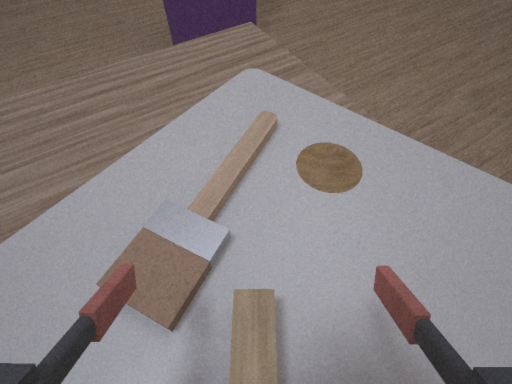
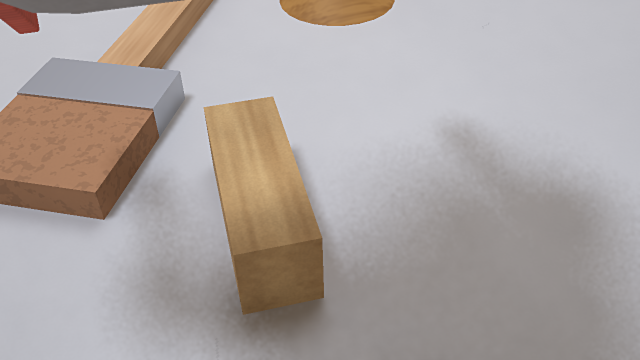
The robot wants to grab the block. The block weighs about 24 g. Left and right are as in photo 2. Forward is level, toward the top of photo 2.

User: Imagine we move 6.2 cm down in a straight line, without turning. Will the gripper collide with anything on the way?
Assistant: Yes
